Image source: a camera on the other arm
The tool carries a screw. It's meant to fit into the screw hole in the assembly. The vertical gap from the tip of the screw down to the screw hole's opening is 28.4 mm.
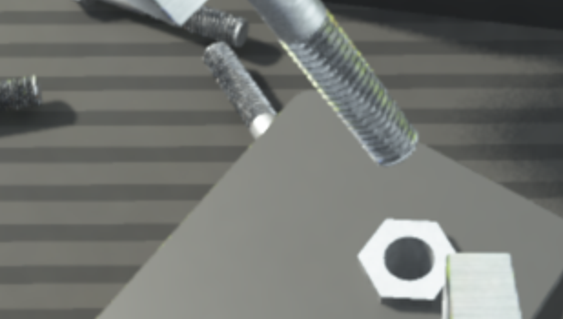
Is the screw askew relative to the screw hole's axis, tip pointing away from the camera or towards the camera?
Towards
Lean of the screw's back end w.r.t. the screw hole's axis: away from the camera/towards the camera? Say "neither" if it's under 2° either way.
Away
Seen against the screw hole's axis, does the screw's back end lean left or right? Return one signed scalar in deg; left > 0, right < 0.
30
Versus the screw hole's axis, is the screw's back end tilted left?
Yes
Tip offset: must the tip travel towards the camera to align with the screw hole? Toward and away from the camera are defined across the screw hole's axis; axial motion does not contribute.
Yes
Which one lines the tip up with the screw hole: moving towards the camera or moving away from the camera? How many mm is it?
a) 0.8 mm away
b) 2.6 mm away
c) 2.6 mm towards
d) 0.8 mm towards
c
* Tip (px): (396, 147)
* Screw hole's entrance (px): (409, 258)
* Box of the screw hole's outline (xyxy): [383, 236, 435, 281]
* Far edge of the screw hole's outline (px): (409, 236)
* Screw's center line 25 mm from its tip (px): (309, 32)
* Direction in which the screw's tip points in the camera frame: [0.49, 0.61, 0.62]
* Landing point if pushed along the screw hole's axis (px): (394, 244)
